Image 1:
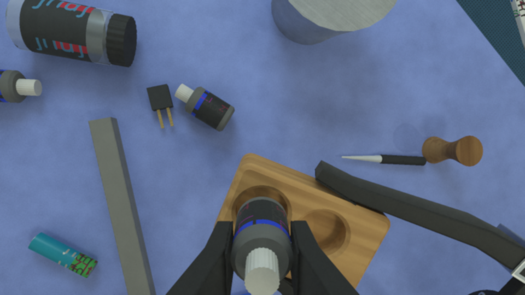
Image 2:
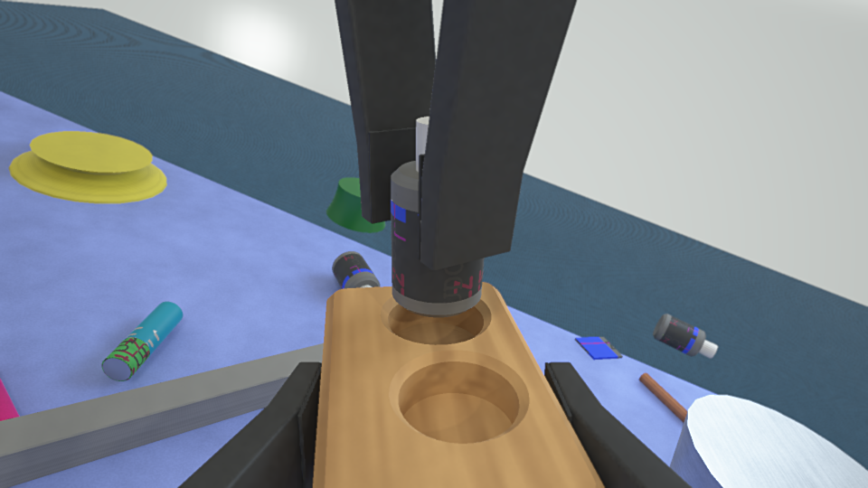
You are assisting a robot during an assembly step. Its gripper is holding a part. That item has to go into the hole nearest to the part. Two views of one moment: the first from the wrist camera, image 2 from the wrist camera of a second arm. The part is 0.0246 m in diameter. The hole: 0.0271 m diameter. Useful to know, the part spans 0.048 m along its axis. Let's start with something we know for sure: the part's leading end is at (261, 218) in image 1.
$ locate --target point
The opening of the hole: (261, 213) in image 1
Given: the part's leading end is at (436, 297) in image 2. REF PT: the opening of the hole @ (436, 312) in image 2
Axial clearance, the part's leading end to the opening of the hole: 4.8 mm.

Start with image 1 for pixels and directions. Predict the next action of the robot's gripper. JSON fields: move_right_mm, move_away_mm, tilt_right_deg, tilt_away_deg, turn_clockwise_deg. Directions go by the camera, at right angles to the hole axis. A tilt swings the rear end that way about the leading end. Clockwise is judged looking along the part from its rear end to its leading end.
{"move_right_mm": 0.0, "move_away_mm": 0.0, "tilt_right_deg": 0, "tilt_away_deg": 0, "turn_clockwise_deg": 0}
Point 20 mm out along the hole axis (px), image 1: (261, 233)
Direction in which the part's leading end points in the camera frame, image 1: [-0.01, -0.24, 0.97]
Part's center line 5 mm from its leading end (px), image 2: (436, 281)
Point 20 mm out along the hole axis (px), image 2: (438, 247)
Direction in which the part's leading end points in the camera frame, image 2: [-0.03, 0.91, 0.40]
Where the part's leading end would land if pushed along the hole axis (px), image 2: (436, 312)
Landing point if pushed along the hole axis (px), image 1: (261, 213)
